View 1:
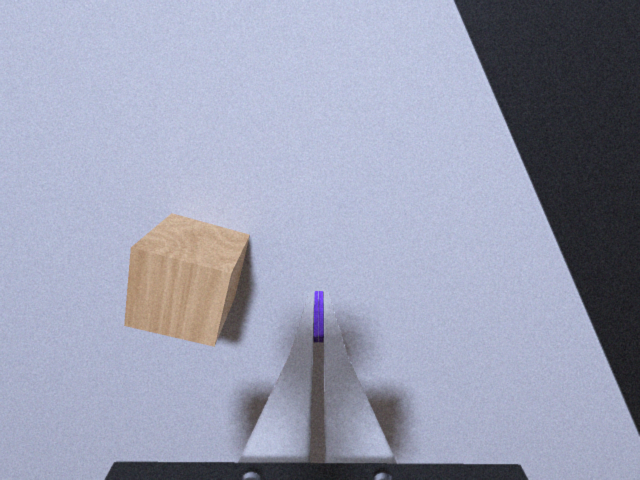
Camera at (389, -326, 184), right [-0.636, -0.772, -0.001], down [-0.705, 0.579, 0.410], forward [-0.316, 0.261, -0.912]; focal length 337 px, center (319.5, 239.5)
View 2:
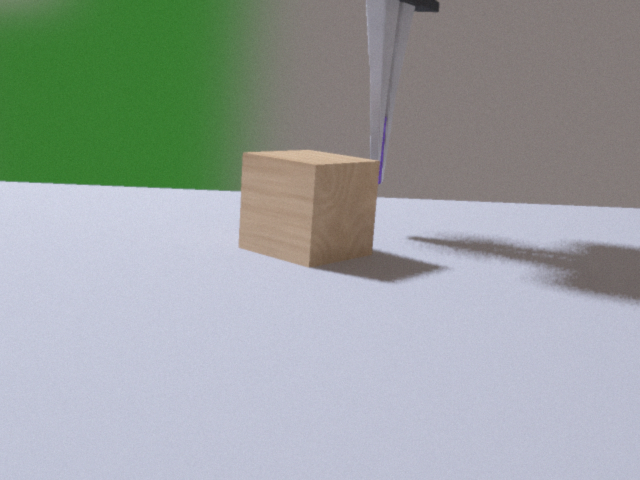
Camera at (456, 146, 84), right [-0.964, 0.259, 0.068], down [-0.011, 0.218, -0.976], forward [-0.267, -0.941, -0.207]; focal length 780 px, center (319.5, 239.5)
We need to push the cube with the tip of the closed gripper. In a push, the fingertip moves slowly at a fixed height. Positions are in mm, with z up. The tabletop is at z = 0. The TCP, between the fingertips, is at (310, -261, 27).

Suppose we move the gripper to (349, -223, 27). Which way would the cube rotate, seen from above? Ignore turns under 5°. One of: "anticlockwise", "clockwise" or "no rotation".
no rotation
